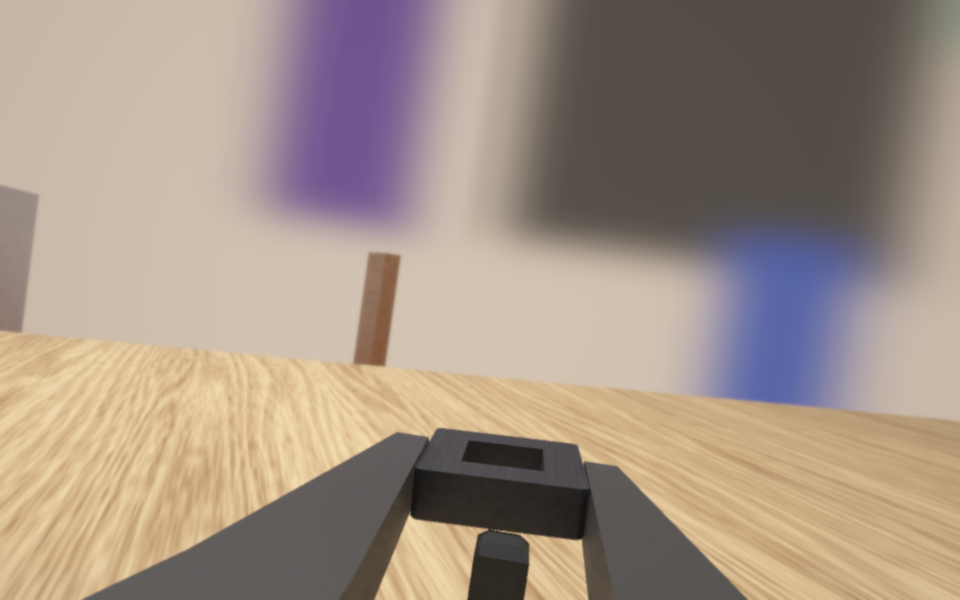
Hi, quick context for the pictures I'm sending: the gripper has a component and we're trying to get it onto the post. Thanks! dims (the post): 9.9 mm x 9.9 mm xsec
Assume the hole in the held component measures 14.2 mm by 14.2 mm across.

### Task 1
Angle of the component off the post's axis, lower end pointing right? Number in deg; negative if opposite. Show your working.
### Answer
Lower end at (499, 500)
10 mm back along its center line: (505, 446)
If it were straight, that would be at (507, 446)
The difference has a component of 2.2 px left
At about 5.58 px/mm, that's 2.2 / 5.58 = 0.4 mm
Its top leans asin(0.4 / 10) = 2° that way, so its lower end points right
Answer: 2
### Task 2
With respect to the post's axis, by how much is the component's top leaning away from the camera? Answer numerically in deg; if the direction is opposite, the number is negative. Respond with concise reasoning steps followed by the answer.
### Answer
Lower end at (499, 500)
10 mm back along its center line: (505, 446)
If it were straight, that would be at (507, 446)
The difference has a component of 0.4 px closer to the camera
At about 1.31 px/mm, that's 0.4 / 1.31 = 0.3 mm
Its top leans asin(0.3 / 10) = 2° that way, so its lower end points farther from the camera
Answer: -2
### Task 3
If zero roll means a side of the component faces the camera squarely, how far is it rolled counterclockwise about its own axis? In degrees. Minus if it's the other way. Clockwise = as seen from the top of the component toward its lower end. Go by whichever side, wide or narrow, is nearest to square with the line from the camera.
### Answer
-1
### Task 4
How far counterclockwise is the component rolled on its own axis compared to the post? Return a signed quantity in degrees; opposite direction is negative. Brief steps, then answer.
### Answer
Across its lower end, its midline runs from (422, 491) to (577, 510)
Matched to the post, that would run from (422, 491) to (577, 510)
So it's rolled about 0°
Answer: 0
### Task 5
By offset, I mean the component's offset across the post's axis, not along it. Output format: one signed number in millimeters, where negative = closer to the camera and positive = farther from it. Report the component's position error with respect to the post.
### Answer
-1.7
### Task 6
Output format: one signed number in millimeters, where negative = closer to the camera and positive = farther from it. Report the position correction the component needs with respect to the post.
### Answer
1.7
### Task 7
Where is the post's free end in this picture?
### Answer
(504, 537)
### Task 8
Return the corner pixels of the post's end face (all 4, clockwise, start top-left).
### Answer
(489, 529), (520, 534), (519, 546), (487, 541)
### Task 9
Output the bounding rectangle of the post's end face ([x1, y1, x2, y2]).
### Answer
[487, 529, 520, 546]
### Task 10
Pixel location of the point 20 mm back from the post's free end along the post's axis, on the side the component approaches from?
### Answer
(520, 430)
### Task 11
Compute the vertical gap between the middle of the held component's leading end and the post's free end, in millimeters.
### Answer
7.1 mm
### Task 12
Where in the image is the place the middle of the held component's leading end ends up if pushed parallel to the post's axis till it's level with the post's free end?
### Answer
(493, 539)
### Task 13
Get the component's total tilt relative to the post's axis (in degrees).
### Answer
3 degrees
